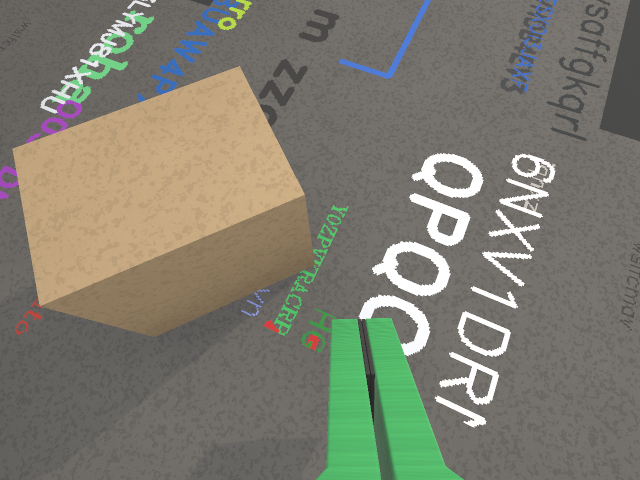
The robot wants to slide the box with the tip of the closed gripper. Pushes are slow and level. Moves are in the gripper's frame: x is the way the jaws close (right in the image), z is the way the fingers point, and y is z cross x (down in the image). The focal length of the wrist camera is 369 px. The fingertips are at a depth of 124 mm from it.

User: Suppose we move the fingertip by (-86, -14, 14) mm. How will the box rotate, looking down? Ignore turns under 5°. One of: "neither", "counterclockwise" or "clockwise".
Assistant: clockwise

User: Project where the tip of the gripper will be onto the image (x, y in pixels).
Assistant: (117, 295)

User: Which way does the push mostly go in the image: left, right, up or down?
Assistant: left

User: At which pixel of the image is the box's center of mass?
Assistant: (192, 217)
